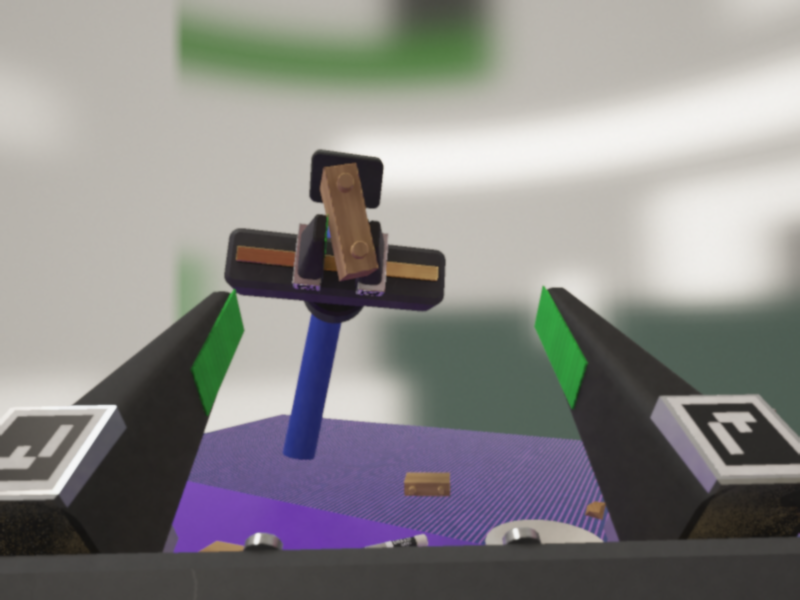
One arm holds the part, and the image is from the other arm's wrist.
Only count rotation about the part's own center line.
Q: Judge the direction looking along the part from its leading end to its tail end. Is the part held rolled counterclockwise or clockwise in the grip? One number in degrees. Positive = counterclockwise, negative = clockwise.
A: +17.1
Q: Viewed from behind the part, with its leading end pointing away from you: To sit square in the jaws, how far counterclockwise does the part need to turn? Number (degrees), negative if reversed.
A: +17.1
